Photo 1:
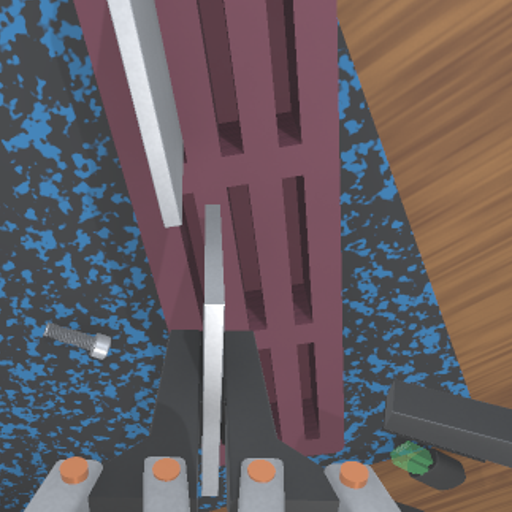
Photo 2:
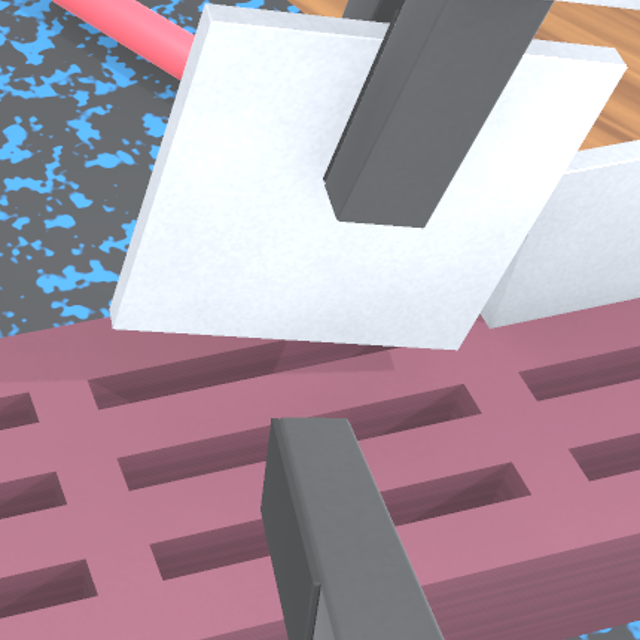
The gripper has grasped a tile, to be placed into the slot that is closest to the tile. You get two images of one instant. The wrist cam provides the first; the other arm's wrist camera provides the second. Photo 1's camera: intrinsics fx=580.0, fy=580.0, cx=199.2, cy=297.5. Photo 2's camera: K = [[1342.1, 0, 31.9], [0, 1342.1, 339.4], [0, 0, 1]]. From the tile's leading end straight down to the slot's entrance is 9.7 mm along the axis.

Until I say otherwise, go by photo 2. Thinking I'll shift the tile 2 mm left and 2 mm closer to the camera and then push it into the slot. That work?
No. That move goes the wrong way. Tilt the tile's tail end 8.6° left and 5.1° closer to the camera, pivoting on its leading end. Twist it 10.3° counterclockwise, as seen from its tail end. Shift the tile 2 mm left and 2 mm farther from the camera. Then slide it straight in.
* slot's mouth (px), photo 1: [199, 272]
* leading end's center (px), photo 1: [211, 290]
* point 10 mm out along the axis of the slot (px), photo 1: [200, 294]
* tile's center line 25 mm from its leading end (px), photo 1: [211, 341]
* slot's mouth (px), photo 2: [264, 359]
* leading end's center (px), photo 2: [286, 331]
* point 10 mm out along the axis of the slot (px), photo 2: [274, 314]
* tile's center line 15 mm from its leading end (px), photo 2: [321, 255]
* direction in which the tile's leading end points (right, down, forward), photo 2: [-0.18, 0.68, 0.72]
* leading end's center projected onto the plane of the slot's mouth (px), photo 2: [276, 374]
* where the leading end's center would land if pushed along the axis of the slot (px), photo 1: [210, 269]
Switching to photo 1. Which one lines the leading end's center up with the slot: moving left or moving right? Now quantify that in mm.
3 mm left
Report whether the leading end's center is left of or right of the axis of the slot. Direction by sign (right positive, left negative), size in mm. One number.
3
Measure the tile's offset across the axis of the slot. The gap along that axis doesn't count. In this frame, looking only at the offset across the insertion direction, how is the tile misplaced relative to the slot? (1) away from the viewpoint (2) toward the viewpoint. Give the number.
2
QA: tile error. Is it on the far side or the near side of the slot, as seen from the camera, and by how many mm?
Near side, 1 mm
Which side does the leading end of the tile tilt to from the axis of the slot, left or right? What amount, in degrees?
1.2° right
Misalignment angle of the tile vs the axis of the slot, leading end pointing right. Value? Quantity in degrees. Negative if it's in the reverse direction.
1.2
